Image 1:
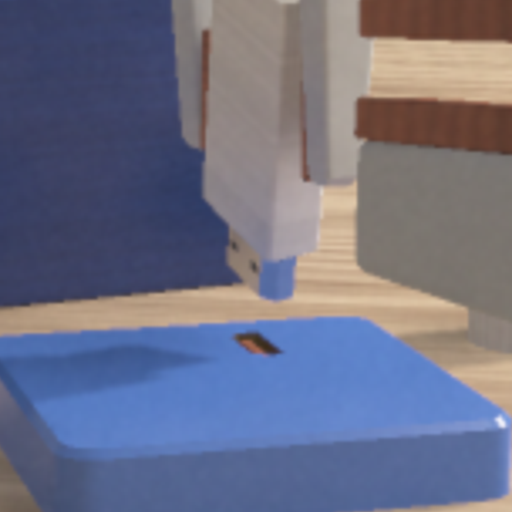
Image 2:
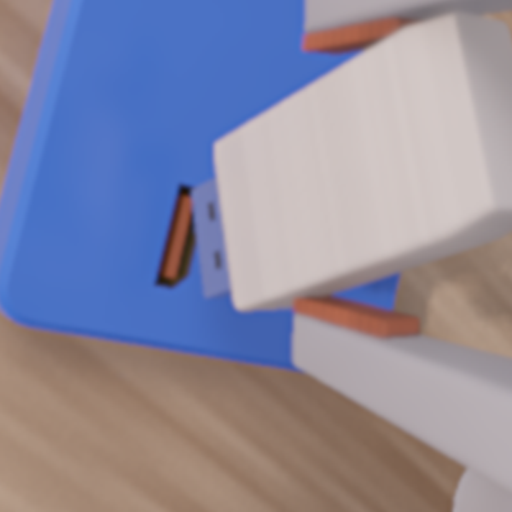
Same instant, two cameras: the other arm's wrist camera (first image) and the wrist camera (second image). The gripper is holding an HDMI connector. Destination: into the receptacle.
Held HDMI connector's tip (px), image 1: (256, 278)
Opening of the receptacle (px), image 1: (255, 343)
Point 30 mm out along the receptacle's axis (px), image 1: (258, 139)
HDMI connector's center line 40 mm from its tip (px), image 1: (271, 31)
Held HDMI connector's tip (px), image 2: (212, 244)
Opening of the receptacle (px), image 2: (182, 237)
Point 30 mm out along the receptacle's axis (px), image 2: (290, 260)
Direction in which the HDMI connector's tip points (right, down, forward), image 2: [-0.62, 0.30, 0.72]
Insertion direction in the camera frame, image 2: [-0.53, -0.03, 0.85]
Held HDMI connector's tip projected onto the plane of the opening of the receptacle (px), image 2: (182, 237)
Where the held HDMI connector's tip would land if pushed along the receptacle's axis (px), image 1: (255, 343)

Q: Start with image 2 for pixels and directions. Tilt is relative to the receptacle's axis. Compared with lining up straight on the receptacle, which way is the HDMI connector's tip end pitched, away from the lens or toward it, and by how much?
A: Toward the lens, 4°

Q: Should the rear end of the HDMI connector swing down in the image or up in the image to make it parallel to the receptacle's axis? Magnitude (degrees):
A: Down, 20 degrees

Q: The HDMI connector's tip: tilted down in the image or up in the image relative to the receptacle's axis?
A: Down

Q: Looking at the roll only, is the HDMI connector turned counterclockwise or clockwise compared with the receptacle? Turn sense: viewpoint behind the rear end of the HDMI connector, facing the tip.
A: Counterclockwise

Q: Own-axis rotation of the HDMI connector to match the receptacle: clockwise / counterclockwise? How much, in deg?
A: Clockwise, 13 degrees

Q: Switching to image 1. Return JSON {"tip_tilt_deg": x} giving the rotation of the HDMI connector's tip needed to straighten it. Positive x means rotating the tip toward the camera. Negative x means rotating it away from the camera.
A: {"tip_tilt_deg": 21}

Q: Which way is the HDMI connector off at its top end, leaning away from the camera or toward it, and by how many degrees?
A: Toward the camera, 21°
